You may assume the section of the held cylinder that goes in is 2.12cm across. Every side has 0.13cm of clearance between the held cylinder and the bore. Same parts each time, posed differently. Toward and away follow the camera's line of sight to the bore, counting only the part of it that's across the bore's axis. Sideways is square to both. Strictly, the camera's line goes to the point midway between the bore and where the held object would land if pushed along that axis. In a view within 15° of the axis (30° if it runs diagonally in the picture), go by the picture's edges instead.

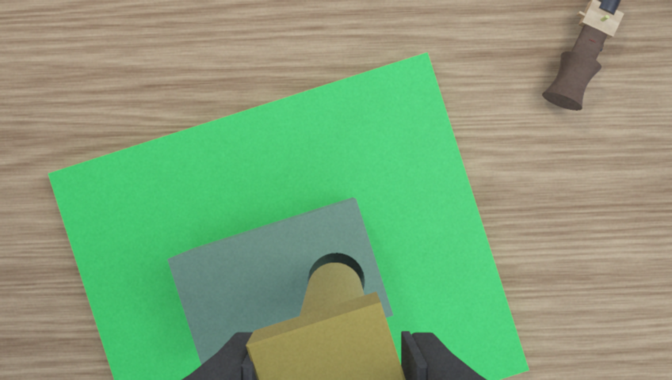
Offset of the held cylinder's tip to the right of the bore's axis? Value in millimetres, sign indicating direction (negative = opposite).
-0.6

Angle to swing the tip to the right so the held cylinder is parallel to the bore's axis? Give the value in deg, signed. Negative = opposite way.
0

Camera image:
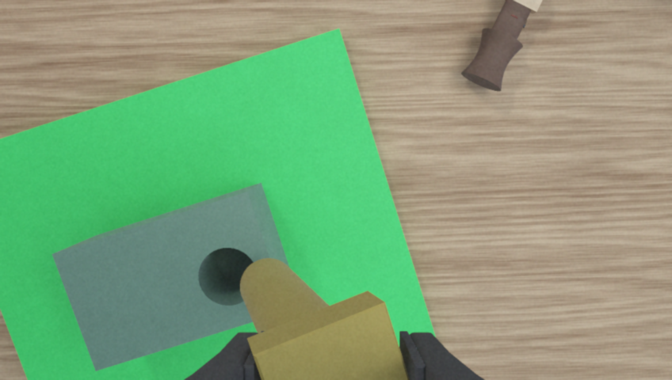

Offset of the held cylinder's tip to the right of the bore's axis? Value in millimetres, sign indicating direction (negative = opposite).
+15.2

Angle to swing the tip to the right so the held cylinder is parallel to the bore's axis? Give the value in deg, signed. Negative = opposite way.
+10

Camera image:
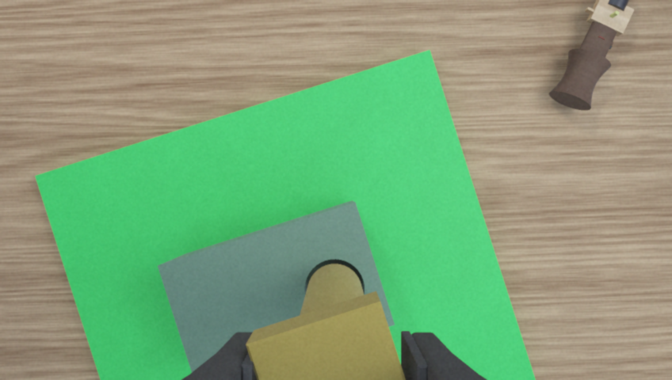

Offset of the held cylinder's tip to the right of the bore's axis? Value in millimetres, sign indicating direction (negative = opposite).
0.0

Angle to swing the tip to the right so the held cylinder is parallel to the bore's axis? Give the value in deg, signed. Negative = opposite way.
0

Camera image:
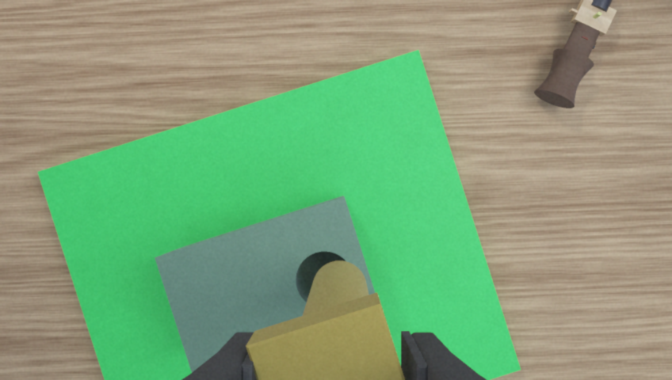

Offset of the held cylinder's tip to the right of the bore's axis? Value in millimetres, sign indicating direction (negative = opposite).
+6.2

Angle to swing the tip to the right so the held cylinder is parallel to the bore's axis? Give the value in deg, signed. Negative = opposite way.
-1

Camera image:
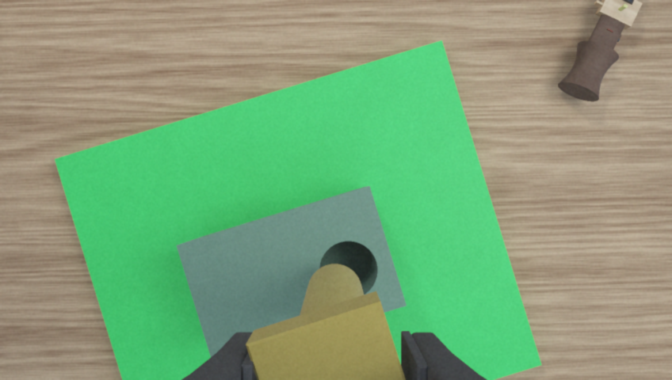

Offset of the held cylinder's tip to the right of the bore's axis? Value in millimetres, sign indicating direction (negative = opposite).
-5.7

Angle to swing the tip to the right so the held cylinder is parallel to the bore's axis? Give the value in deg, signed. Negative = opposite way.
0

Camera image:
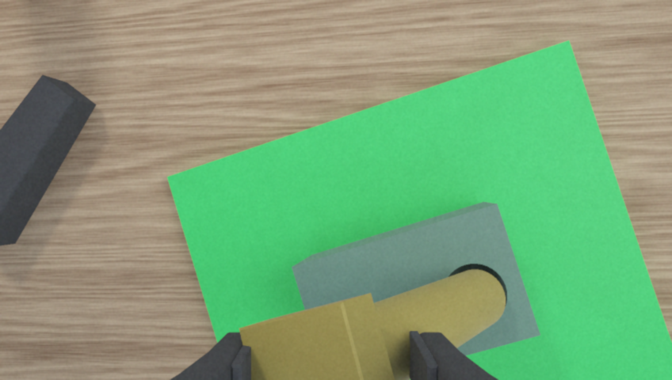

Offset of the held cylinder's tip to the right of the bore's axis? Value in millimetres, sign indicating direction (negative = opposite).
+0.2

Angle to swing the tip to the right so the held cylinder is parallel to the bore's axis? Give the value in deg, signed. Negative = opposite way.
-23

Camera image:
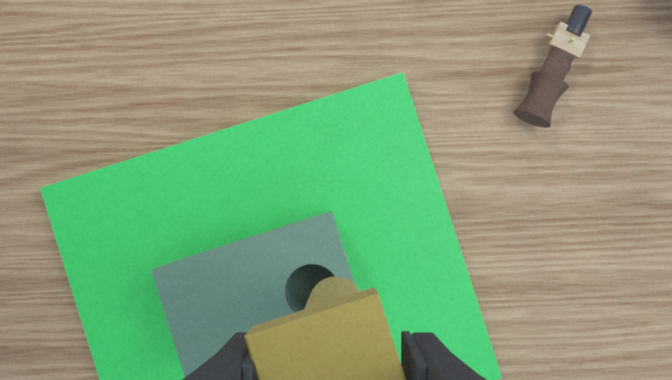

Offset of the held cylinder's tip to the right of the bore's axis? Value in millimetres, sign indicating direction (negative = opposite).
+10.4

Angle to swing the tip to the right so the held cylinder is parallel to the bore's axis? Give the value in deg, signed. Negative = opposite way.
0

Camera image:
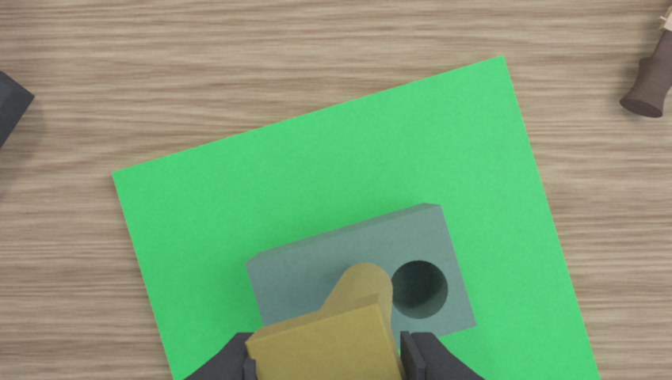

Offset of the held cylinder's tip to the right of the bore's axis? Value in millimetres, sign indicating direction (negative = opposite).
-22.0

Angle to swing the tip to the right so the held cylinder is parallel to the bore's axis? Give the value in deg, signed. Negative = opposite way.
-6
